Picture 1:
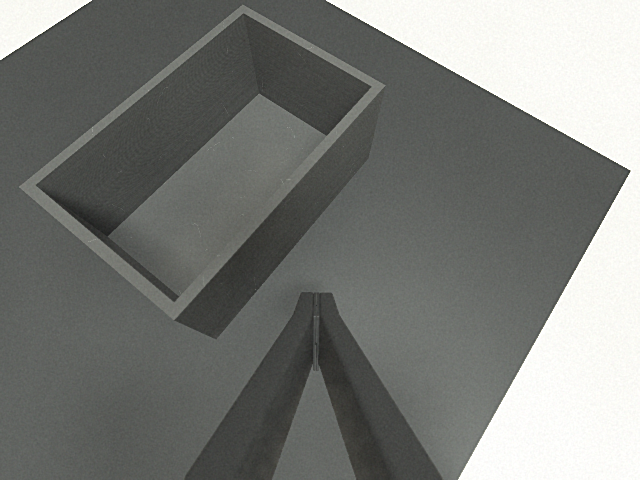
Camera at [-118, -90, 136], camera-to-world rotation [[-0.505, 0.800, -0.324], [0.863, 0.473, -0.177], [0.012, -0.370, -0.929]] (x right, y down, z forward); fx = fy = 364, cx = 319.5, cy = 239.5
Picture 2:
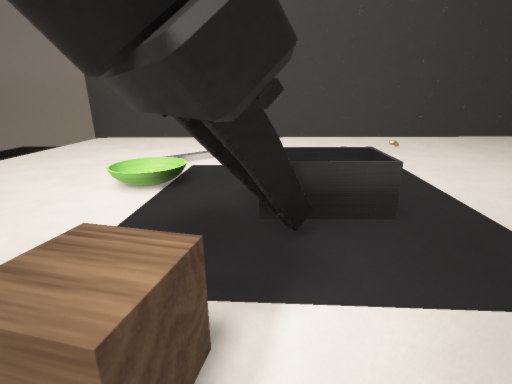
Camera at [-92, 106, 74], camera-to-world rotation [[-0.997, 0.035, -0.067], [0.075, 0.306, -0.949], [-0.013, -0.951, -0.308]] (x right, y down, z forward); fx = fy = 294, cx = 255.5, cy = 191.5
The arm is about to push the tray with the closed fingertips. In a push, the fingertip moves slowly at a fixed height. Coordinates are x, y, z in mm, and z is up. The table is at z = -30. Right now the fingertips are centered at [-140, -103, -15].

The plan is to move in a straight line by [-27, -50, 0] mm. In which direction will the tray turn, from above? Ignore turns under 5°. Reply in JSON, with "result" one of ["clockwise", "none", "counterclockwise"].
{"result": "none"}

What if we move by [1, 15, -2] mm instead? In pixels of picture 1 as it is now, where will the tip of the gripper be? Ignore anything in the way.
[345, 338]
